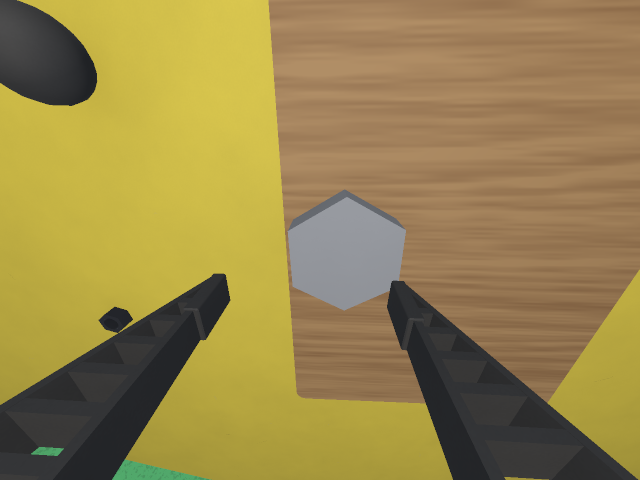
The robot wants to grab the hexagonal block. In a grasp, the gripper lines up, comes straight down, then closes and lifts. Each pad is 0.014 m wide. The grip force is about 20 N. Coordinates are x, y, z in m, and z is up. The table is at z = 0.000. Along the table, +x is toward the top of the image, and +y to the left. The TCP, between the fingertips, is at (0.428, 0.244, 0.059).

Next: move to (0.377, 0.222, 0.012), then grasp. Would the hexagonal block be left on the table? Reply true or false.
true

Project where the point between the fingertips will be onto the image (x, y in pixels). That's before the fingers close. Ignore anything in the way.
(342, 306)

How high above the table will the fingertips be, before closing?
0.012 m

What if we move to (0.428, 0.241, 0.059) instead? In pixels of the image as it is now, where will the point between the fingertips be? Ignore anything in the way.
(313, 291)

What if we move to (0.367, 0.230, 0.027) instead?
(331, 330)

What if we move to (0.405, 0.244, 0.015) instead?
(314, 278)

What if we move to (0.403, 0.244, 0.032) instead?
(312, 295)

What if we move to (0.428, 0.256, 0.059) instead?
(284, 290)

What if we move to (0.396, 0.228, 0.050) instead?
(337, 324)

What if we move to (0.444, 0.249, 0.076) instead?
(290, 283)
